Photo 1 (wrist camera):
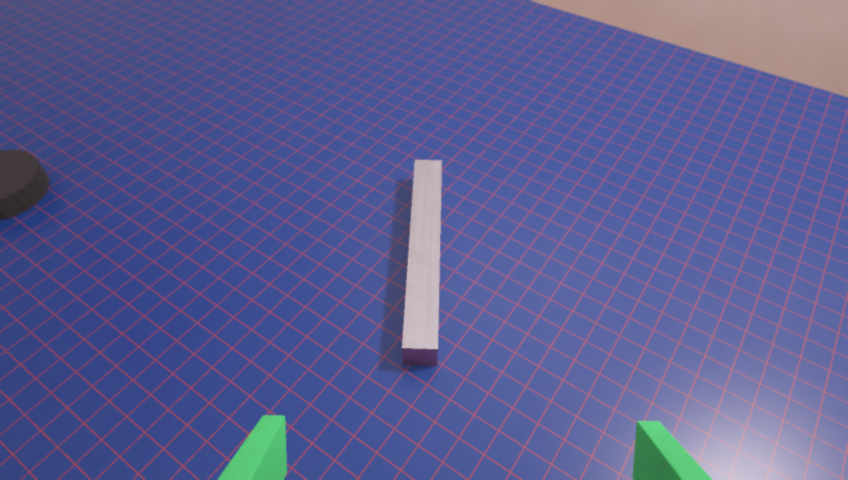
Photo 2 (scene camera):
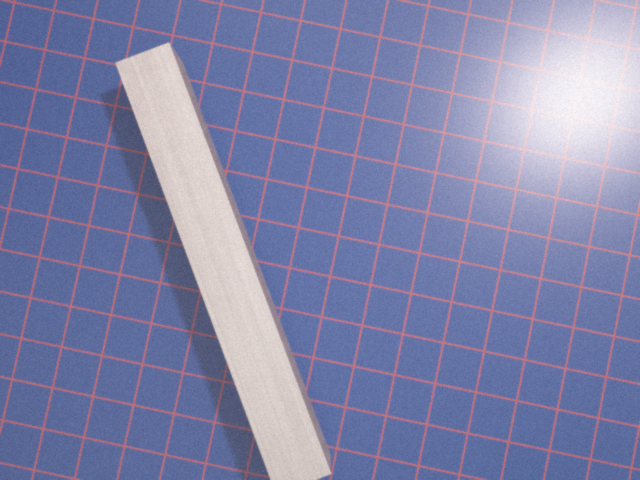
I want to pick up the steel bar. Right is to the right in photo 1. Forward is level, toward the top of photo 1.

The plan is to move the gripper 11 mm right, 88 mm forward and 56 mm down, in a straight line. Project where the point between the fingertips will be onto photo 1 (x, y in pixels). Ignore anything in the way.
[469, 306]

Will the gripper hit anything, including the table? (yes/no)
no
